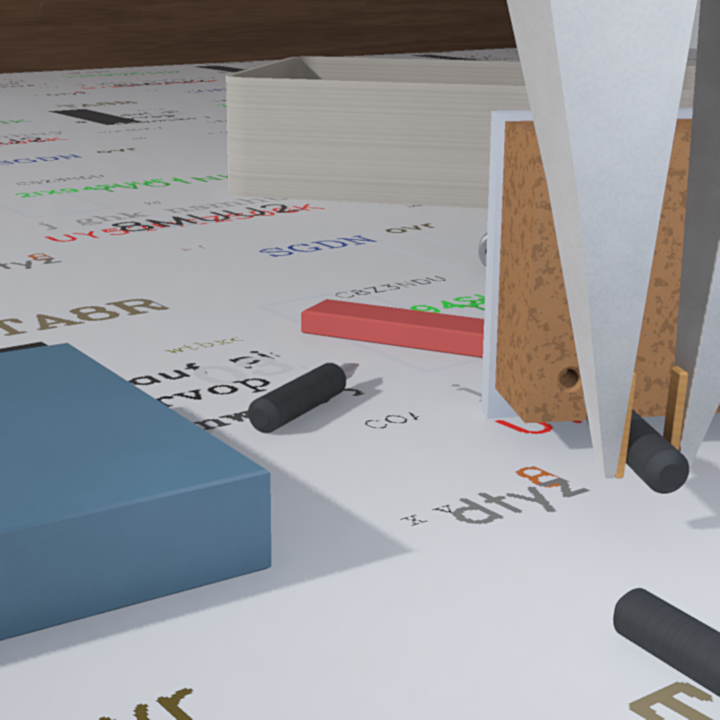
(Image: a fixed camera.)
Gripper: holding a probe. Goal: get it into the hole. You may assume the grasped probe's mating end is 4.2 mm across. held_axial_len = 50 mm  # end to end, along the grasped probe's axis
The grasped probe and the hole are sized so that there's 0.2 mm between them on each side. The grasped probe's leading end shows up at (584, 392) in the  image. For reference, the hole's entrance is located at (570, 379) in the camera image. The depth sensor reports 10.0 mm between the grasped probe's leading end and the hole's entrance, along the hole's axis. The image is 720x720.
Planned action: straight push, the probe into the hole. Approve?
Yes. It's lined up and straight, so guide it straight in.
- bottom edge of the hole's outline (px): (569, 389)
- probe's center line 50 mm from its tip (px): (670, 475)
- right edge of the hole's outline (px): (579, 378)
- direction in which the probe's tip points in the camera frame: [-0.17, -0.28, 0.94]
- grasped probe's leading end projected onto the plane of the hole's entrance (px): (570, 379)
